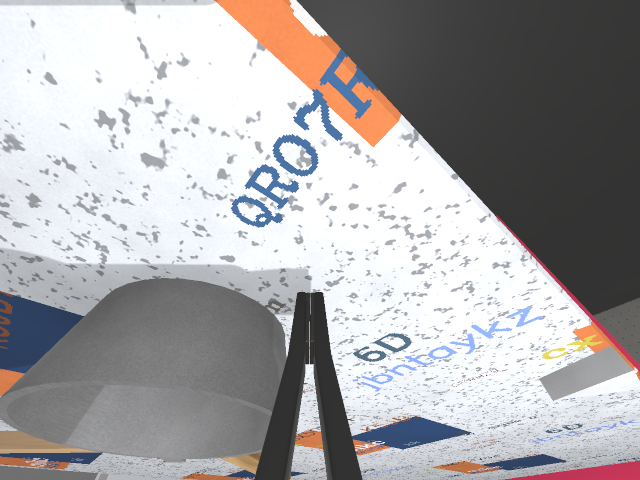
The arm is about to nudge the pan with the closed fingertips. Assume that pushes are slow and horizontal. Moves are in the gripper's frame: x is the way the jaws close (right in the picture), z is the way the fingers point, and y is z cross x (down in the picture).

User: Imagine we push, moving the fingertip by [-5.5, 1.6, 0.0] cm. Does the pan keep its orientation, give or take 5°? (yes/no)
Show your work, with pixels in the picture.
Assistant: The push goes from [310, 305] to [195, 325].
In the picture, it goes mostly left.
The center of mass is at [197, 375]. Projected to the push's height, it's at [199, 368].
The push's line passes above the center of mass.
Pushing left, above the center of mass, turns it counterclockwise.
Answer: no

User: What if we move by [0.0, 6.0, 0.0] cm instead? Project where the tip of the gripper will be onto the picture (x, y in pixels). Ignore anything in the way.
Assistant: [309, 364]

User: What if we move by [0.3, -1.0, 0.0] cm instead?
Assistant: [316, 291]

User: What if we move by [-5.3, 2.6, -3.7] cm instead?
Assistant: [174, 421]

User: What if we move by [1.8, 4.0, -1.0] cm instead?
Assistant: [344, 367]
